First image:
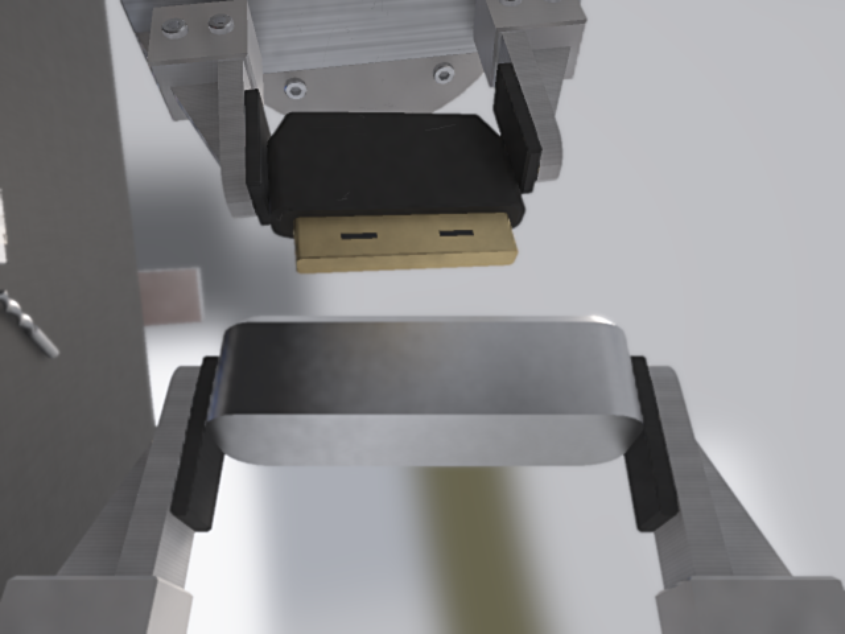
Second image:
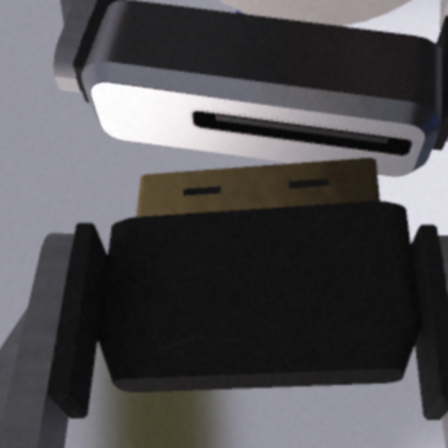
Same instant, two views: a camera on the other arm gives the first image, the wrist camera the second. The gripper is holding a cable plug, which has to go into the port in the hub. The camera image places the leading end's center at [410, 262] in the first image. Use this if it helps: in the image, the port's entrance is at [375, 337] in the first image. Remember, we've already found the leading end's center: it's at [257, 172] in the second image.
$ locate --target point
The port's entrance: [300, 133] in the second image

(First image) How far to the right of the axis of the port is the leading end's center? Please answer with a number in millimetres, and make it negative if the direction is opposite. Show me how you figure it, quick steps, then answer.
Leading end at [410, 262], port at [375, 337]
Gap along the axis ≈ 10.9 mm
Pushed straight in, it lands at [409, 323]
Its miss has a component of 33.4 px right
Scale that way ≈ 6.84 px/mm
Offset = 33.4 / 6.84 = 4.9 mm
Answer: 4.9

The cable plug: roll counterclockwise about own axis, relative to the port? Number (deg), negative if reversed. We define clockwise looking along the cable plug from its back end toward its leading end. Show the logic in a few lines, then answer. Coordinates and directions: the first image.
Across its leading end, its midline runs from [295, 267] to [517, 258]
Matched to the port, that would run from [297, 277] to [520, 248]
So it's rolled about 8° counterclockwise
Answer: 8

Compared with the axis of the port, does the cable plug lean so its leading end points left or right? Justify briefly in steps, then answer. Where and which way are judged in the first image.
Leading end at [410, 262]
30 mm back along its center line: [385, 128]
If it were straight, that would be at [412, 128]
The difference has a component of 26.9 px left
At about 5.61 px/mm, that's 26.9 / 5.61 = 4.8 mm
Its back end leans asin(4.8 / 30) = 9° that way, so its leading end points right
Answer: Right

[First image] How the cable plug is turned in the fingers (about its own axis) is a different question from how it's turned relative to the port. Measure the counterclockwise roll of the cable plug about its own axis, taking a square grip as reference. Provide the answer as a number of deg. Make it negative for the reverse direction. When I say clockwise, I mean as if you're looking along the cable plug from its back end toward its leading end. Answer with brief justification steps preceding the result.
Across its leading end, its midline runs from [295, 267] to [517, 258]
Square in the fingers, that would run from [297, 277] to [520, 248]
So it's rolled about 8° counterclockwise
Answer: 8

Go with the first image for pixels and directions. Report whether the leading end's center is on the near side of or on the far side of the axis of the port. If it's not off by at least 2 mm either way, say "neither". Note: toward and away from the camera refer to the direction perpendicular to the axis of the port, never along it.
Near side

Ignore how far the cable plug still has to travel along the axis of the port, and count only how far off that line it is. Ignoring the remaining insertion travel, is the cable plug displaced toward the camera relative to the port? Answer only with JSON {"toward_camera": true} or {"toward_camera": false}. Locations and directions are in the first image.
{"toward_camera": true}
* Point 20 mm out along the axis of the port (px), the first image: [380, 233]
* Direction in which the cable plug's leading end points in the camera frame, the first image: [0.16, 0.84, -0.51]
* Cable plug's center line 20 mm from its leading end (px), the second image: [256, 301]
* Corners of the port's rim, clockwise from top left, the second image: [191, 109], [414, 139], [408, 156], [193, 127]
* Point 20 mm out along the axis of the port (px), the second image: [282, 244]
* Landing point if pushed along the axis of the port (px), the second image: [268, 113]

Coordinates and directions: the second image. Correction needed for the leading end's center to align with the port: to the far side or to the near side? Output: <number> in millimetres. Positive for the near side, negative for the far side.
-3.5

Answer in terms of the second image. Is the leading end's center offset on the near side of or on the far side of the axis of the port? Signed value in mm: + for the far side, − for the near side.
-3.5
